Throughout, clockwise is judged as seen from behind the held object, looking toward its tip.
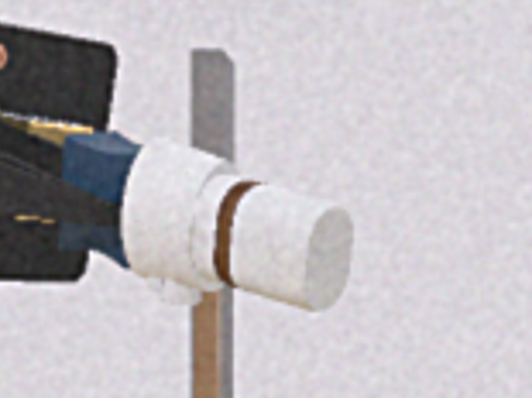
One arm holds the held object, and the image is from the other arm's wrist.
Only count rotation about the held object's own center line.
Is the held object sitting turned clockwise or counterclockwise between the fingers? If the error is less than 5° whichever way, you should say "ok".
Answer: clockwise

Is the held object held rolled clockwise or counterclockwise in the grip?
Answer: clockwise
